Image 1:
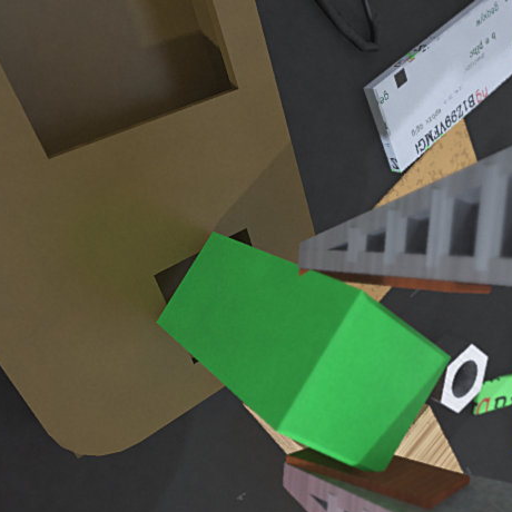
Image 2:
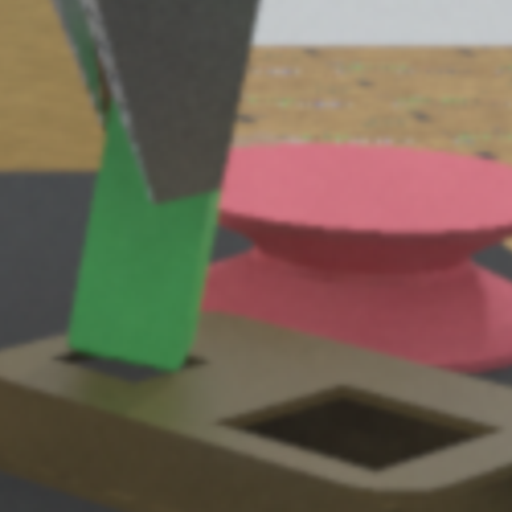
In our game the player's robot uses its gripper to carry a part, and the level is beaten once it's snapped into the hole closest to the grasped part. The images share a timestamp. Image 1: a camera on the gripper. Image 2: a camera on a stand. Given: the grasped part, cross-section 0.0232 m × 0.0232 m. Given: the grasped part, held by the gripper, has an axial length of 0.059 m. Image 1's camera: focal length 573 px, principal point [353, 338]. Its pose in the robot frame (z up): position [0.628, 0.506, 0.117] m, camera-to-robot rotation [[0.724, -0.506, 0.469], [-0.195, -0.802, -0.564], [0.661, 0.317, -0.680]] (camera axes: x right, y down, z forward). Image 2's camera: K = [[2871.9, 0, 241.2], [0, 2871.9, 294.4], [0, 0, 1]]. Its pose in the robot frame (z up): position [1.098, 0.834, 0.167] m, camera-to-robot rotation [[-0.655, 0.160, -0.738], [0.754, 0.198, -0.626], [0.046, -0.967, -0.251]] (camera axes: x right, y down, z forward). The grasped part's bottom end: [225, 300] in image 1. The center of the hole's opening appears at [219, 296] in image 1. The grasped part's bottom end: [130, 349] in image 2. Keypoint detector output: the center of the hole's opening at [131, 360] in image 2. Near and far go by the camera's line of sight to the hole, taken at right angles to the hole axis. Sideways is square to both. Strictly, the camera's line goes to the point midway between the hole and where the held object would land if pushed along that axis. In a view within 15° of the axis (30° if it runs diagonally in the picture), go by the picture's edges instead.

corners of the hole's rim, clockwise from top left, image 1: [153, 275], [246, 227], [275, 314], [193, 364]
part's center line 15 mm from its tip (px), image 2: [143, 280]
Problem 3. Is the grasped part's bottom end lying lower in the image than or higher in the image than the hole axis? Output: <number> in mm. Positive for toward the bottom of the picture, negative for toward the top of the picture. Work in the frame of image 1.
+0.3
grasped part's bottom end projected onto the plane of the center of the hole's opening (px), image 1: [220, 298]
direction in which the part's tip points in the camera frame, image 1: [-0.56, -0.29, 0.78]
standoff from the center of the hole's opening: 2.2 mm
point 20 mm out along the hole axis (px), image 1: [267, 322]
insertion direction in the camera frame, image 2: [-0.05, 0.97, 0.25]
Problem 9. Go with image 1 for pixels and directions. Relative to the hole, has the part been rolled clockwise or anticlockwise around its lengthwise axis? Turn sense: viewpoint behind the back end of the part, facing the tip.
anticlockwise
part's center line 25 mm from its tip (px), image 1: [274, 331]
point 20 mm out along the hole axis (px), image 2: [134, 267]
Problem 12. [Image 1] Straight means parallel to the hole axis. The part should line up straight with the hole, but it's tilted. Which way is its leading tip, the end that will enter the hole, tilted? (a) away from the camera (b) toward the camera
a
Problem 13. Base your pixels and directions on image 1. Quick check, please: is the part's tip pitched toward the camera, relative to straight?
No
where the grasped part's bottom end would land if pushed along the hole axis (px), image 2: [129, 359]
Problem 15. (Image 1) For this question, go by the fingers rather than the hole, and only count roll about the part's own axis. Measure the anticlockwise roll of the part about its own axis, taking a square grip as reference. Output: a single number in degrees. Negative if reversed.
-27
